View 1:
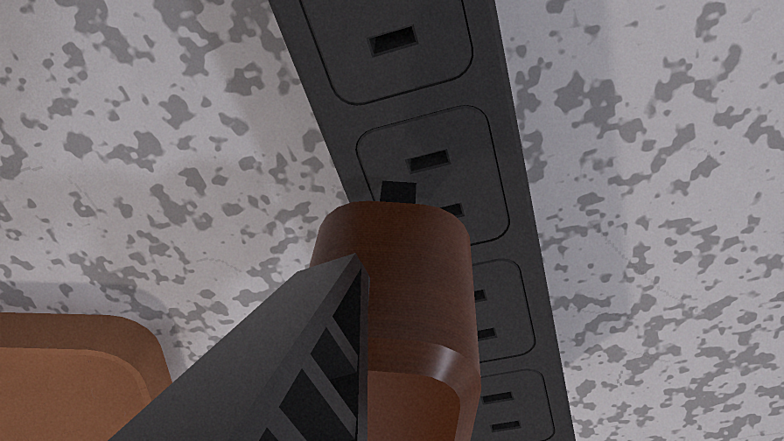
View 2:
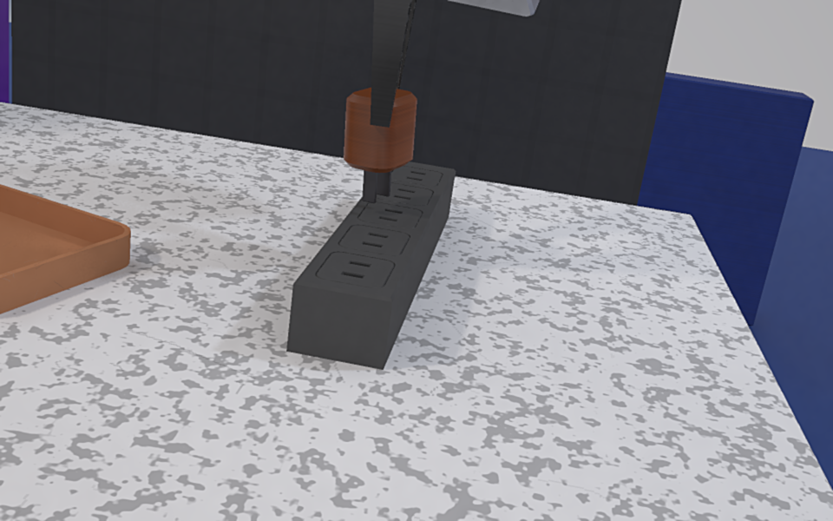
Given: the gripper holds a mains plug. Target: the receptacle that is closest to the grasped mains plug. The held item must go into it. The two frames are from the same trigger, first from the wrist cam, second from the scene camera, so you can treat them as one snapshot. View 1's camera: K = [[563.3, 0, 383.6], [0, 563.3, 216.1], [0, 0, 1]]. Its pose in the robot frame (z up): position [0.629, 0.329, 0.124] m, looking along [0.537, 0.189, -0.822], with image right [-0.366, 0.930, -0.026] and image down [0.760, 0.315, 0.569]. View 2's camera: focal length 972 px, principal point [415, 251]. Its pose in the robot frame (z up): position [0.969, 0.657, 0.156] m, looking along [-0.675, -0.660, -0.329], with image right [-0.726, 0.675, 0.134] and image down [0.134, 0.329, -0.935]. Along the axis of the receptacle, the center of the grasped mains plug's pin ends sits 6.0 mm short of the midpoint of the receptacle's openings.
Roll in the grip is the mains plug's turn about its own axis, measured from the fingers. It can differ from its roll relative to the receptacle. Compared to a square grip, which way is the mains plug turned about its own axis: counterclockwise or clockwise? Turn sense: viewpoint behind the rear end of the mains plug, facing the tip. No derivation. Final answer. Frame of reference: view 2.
Clockwise
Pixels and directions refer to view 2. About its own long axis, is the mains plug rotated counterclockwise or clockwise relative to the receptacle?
Clockwise
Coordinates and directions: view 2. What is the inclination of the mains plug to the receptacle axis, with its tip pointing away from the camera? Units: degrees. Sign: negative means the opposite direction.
1
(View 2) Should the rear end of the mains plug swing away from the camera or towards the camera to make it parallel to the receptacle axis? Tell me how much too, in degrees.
Away, 1 degree
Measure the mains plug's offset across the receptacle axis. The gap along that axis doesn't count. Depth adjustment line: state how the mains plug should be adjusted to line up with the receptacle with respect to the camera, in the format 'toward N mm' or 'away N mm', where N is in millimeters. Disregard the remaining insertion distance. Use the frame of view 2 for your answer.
toward 2 mm
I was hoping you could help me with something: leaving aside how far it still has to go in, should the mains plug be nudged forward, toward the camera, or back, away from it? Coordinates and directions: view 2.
forward
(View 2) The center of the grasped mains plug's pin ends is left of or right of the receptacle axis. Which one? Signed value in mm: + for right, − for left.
-7
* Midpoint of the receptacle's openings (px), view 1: [435, 188]
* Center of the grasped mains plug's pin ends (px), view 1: [397, 211]
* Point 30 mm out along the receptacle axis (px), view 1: [445, 290]
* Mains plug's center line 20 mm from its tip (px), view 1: [391, 283]
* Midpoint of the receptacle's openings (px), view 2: [390, 214]
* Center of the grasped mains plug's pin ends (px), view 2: [376, 198]
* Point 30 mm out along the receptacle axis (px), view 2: [399, 149]
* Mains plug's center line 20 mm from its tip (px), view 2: [378, 155]
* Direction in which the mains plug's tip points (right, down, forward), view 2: [-0.07, 0.93, 0.35]
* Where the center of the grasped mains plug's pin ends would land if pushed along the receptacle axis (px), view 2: [374, 211]
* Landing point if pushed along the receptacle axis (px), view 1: [397, 194]
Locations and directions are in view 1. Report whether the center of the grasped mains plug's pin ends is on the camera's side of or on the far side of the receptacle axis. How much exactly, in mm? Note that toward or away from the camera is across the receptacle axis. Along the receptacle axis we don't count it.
Far side, 1 mm
